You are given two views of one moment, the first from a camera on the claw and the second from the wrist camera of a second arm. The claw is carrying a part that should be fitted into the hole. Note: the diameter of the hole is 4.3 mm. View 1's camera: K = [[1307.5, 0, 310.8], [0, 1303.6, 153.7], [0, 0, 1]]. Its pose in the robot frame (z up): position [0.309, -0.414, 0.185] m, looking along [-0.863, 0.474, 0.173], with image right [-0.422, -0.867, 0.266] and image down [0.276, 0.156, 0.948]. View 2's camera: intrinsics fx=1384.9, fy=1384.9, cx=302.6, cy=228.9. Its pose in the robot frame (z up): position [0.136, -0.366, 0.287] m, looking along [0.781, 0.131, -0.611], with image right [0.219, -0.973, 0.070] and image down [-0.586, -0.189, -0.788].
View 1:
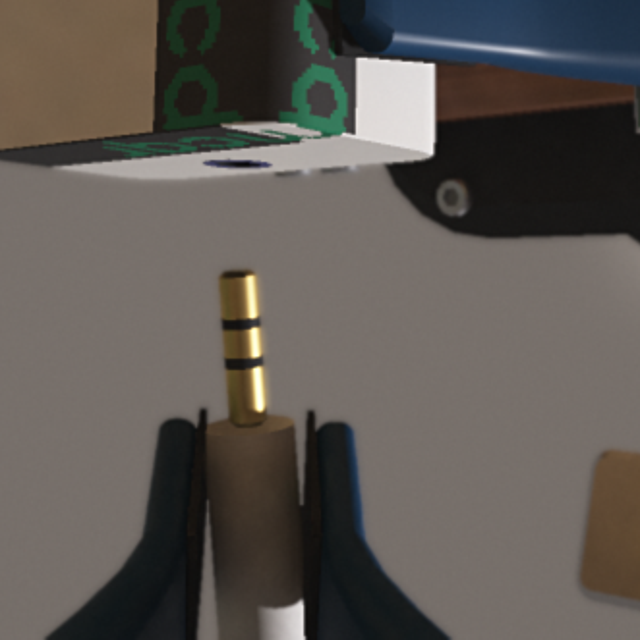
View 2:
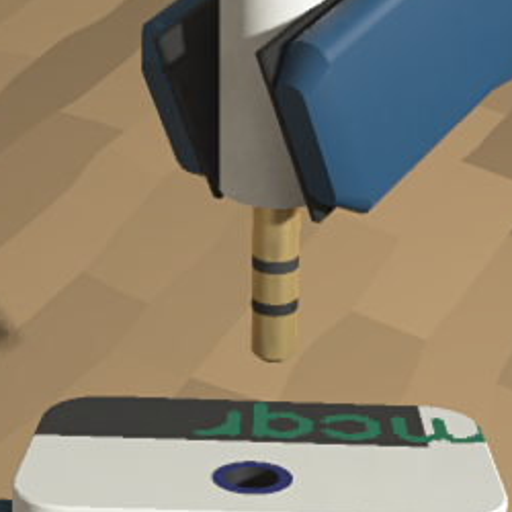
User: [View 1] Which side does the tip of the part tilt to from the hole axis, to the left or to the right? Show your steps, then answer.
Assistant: Tip at (236, 270)
30 mm back along its center line: (261, 601)
If it were straight, that would be at (226, 616)
The difference has a component of 35.8 px to the right
At about 11.34 px/mm, that's 35.8 / 11.34 = 3.2 mm
Its back end leans asin(3.2 / 30) = 6° that way, so its tip points to the left
Answer: left

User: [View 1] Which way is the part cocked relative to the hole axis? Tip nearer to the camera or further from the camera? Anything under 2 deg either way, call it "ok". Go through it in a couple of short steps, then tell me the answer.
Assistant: If it were straight, the part would be seen about 88° from end-on
It's seen about 96° from end-on
Its back end leans 96 - 88 = 8° further from the camera, so its tip points nearer to the camera
Answer: nearer

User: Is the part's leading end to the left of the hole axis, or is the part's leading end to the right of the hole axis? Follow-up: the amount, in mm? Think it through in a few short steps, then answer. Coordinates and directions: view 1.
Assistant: Tip at (236, 270), hole at (237, 163)
Gap along the axis ≈ 9.8 mm
Pushed straight in, it lands at (240, 161)
Its miss has a component of 2.6 px to the right
Scale that way ≈ 10.97 px/mm
Offset = 2.6 / 10.97 = 0.2 mm
Answer: right, 0.2 mm

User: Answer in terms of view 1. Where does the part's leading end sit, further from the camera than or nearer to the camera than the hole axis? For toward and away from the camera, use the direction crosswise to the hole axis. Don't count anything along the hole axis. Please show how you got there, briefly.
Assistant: View 1: tip at (236, 270), hole at (237, 163)
View 2: tip at (273, 355), hole at (252, 477)
Let g be the gap along the axis, d the offset away from view 1's camera, and s the offset to the right in view 1
s ≈ 0.2 mm
In view 1 it looks 9.5 mm out along the axis: 0.99 g + 0.12 d = 9.5
In view 2 it looks 1.3 mm across the axis (right is positive): -0.7 d + 0.72 s = 1.3
Solving: g = 9.8 mm, d = -1.7 mm
Answer: nearer
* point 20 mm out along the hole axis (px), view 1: (230, 384)
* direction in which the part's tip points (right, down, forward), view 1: [-0.07, -1.00, -0.01]
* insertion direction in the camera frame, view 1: [0.02, -0.99, 0.13]
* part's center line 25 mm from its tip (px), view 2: (279, 41)
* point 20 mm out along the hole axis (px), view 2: (261, 229)
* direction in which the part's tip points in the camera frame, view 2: [-0.02, 0.92, 0.40]
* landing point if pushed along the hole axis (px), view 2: (269, 473)
